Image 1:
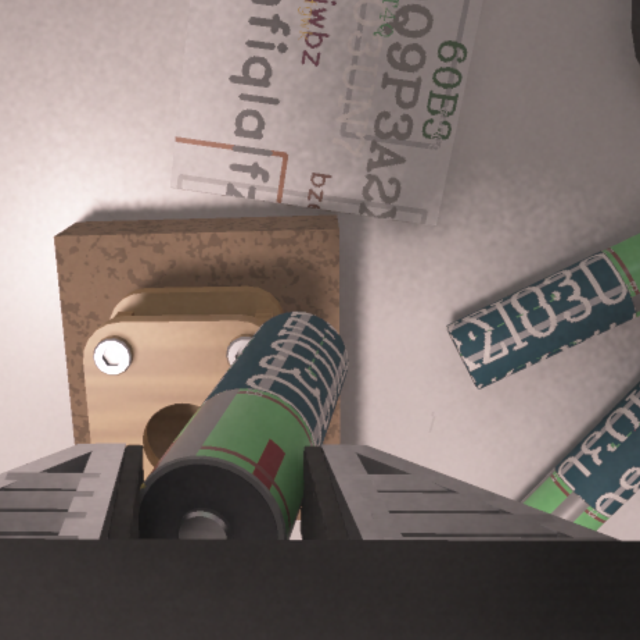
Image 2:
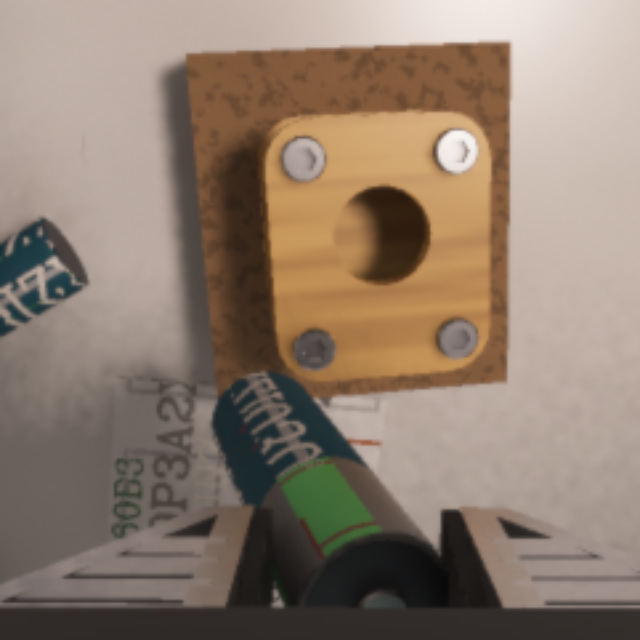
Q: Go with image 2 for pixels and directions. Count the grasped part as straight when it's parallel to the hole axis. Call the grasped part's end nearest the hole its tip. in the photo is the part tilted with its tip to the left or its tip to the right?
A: left
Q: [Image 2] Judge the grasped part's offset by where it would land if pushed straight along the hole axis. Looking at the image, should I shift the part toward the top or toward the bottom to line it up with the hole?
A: Shift it toward the top of the image.
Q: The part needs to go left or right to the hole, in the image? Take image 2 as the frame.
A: Right
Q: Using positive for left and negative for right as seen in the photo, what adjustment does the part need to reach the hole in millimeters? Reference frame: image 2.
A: -19.2 mm
